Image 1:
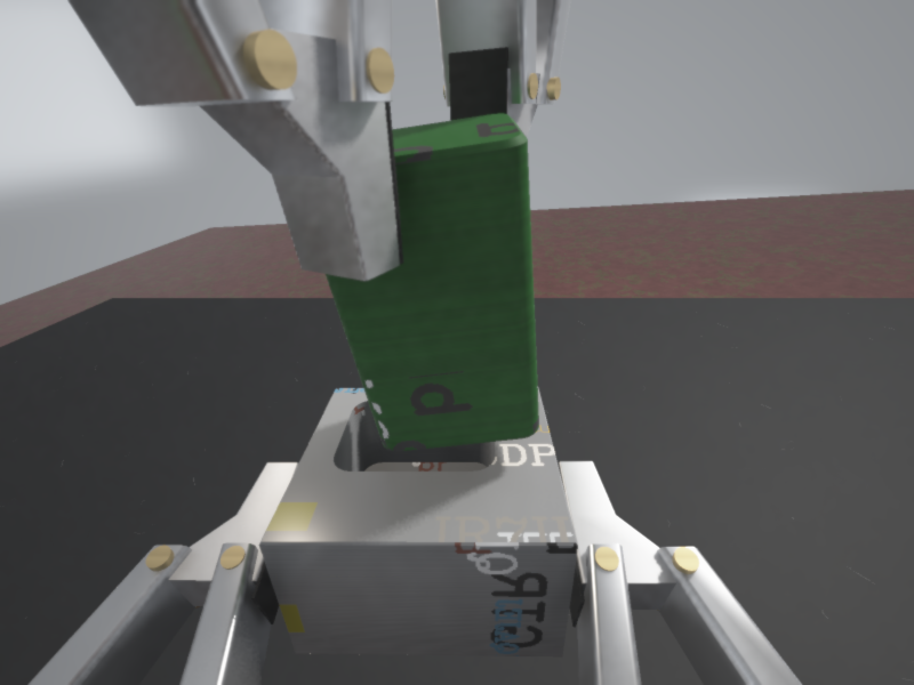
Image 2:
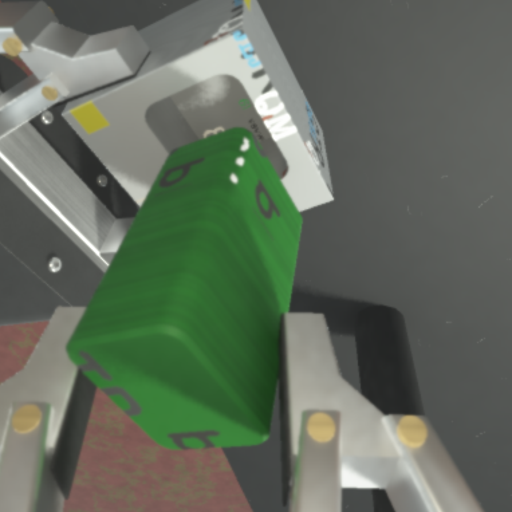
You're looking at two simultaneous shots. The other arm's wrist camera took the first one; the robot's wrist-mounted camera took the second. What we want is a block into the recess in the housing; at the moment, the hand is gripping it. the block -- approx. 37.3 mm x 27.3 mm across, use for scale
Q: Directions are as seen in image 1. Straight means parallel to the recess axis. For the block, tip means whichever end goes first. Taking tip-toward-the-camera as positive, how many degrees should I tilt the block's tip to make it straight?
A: 7 degrees
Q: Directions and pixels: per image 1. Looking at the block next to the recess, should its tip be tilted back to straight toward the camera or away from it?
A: Its tip should be tilted back toward the camera.
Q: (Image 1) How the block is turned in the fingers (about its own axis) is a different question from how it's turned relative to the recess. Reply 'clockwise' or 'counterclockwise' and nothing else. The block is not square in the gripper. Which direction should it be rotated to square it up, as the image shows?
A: clockwise
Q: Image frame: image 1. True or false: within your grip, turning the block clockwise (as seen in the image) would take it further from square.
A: False
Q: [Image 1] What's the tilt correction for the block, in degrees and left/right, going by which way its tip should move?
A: 7° left
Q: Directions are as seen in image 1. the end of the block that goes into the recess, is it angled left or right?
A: right
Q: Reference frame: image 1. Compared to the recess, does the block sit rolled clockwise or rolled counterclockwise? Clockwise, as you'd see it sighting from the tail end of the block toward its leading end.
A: counterclockwise
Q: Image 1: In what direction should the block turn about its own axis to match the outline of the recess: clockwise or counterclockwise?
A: clockwise
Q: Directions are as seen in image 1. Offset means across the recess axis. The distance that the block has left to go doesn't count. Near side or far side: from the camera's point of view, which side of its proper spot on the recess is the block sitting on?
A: Near side
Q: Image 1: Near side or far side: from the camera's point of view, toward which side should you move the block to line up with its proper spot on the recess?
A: Far side
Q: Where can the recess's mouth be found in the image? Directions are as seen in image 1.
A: (418, 431)
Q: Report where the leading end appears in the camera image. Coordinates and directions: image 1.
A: (459, 406)
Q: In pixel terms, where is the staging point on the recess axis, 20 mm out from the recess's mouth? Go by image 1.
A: (412, 365)
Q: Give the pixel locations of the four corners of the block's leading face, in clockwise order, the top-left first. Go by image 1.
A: (396, 382), (522, 367), (537, 436), (385, 452)
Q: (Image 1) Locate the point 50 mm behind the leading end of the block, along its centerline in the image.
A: (424, 213)
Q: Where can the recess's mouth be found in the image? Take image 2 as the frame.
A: (219, 144)
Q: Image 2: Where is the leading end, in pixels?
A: (236, 188)
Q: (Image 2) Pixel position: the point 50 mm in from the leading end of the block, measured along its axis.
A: (187, 338)
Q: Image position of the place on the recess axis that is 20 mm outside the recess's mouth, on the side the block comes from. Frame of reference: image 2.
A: (214, 190)
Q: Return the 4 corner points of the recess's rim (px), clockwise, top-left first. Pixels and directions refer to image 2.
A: (136, 110), (232, 67), (294, 175), (208, 207)
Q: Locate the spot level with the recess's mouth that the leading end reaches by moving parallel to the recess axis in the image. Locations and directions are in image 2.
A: (237, 171)
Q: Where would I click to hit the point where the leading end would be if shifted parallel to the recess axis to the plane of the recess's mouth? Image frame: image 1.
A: (460, 430)
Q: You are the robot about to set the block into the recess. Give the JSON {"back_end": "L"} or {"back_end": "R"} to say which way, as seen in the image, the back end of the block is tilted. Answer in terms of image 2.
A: {"back_end": "L"}
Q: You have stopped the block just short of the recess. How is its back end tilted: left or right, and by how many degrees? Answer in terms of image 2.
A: Left, 10°
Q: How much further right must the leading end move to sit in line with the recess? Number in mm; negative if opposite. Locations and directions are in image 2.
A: -6
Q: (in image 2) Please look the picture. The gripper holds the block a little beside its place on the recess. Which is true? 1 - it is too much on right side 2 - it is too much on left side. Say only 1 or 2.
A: 1
